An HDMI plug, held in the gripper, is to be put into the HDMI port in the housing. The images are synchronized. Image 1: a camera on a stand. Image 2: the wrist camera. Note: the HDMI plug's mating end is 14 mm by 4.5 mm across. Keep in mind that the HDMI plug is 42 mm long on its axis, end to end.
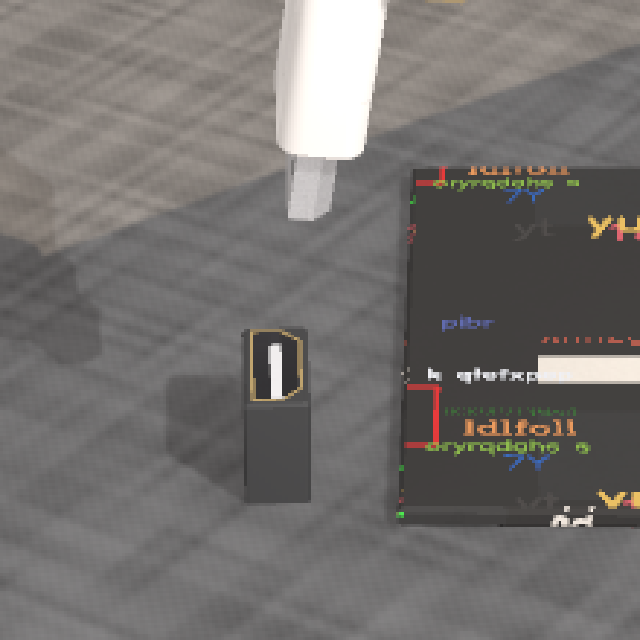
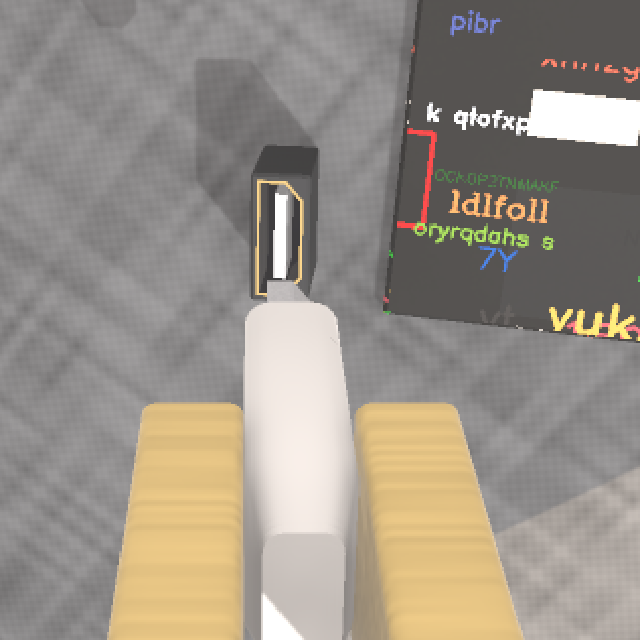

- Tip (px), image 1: (307, 186)
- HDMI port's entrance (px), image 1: (275, 364)
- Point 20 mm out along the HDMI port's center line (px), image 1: (273, 207)
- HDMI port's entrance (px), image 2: (279, 239)
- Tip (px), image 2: (287, 339)
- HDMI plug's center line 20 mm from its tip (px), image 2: (293, 443)
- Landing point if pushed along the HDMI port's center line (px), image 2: (307, 261)
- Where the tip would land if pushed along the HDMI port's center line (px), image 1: (308, 376)

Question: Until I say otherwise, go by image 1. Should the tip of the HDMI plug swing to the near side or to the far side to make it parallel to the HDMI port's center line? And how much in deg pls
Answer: 4° to the near side

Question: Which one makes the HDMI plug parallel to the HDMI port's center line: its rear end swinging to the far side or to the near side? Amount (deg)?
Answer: 4° to the far side

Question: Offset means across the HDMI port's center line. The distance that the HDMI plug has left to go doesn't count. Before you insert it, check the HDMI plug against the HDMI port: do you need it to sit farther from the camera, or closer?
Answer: Farther

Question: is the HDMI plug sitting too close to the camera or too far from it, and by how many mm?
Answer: too close to the camera, 2.7 mm

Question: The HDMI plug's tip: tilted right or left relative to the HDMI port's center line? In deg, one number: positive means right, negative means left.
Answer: -8

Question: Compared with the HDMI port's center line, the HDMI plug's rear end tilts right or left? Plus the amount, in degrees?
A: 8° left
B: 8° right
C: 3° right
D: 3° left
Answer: B

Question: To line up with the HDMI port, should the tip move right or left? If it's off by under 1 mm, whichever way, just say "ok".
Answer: Left

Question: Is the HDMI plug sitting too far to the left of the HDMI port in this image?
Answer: No
